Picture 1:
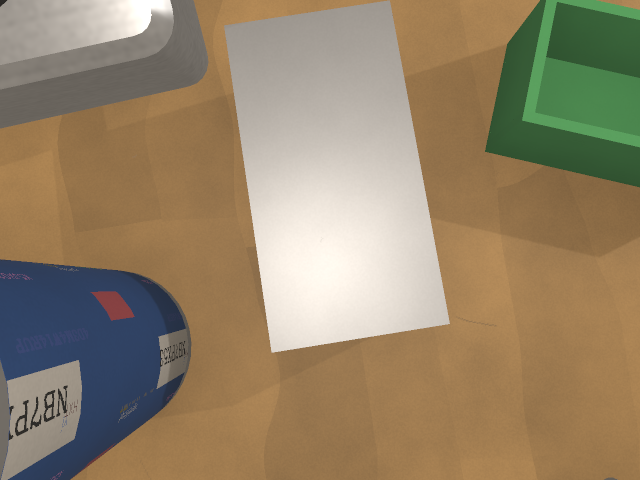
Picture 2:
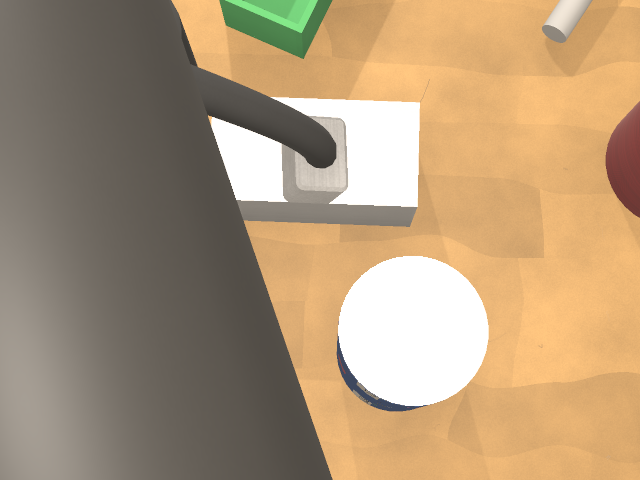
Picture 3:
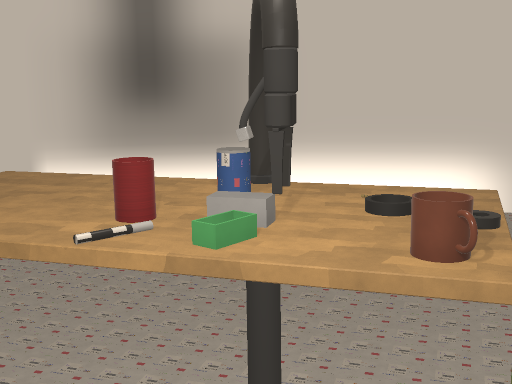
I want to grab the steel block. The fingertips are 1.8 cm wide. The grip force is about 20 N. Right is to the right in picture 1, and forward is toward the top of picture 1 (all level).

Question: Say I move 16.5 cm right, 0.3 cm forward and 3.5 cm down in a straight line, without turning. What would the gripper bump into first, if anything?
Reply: The steel block
